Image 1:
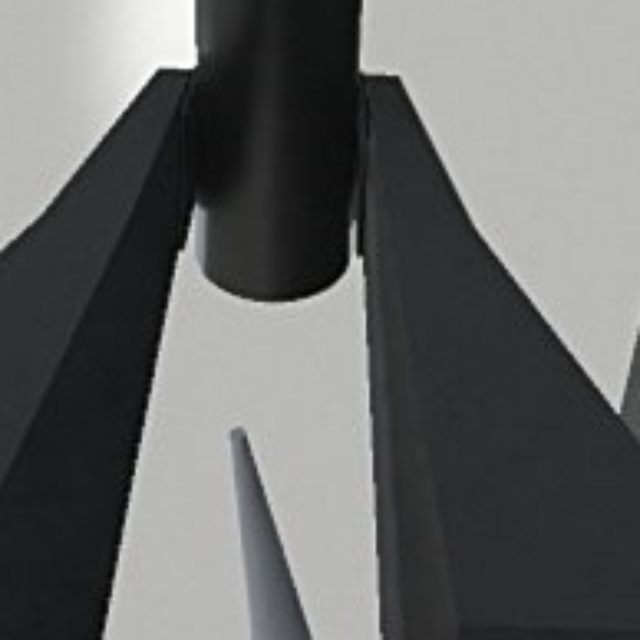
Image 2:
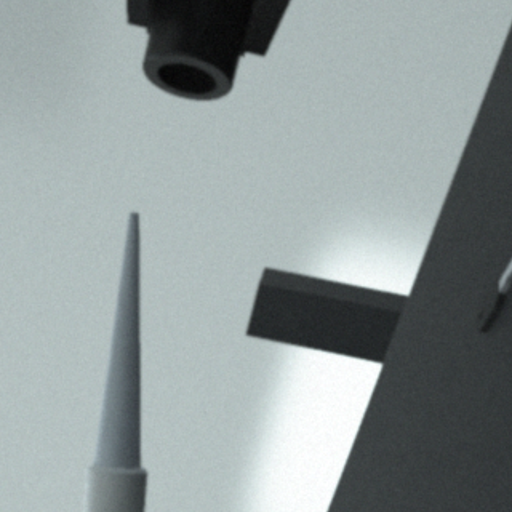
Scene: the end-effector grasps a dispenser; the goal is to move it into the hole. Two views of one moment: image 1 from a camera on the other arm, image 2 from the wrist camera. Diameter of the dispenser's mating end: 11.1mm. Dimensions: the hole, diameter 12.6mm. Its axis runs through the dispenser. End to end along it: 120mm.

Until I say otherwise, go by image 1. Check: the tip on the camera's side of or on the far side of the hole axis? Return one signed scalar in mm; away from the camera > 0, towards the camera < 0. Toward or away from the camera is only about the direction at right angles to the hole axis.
-1.2
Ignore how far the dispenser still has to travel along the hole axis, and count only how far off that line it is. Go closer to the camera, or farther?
Farther.
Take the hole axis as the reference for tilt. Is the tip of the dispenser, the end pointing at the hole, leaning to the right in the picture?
No
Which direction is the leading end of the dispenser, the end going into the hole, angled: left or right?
left
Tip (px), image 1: (237, 433)
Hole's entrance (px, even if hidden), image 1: (273, 255)
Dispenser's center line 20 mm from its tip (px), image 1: (261, 546)
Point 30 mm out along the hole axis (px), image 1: (269, 441)
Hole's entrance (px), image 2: (186, 79)
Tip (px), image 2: (134, 213)
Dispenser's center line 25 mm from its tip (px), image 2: (125, 336)
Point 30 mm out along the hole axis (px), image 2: (150, 232)
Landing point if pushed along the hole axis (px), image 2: (166, 71)
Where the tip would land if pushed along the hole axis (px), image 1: (238, 261)
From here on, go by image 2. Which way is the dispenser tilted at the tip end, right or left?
Left
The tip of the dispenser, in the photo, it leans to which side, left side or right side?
left
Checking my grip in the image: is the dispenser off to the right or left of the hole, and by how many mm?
Left, 4.3 mm
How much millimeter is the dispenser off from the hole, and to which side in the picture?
4.3 mm to the left
